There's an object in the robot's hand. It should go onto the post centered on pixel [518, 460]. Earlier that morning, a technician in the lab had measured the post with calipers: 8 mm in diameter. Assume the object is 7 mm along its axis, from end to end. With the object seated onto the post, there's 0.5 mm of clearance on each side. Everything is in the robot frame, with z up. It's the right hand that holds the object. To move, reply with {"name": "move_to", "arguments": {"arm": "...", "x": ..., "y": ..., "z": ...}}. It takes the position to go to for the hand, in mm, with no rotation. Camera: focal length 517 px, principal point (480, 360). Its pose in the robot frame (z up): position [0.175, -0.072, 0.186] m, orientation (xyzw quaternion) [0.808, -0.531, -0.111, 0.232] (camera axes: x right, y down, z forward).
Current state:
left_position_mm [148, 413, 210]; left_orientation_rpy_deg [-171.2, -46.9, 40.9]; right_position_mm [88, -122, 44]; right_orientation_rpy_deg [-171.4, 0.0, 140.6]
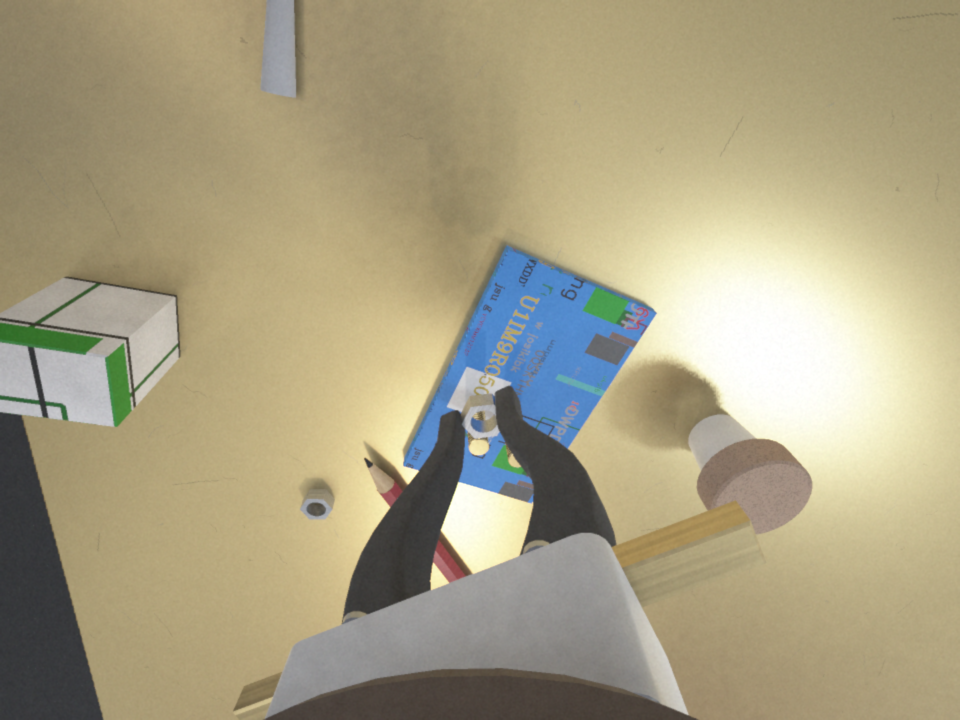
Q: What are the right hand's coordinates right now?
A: [88, -122, 44]
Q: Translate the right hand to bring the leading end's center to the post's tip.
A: {"name": "move_to", "arguments": {"arm": "right", "x": 66, "y": -148, "z": 34}}
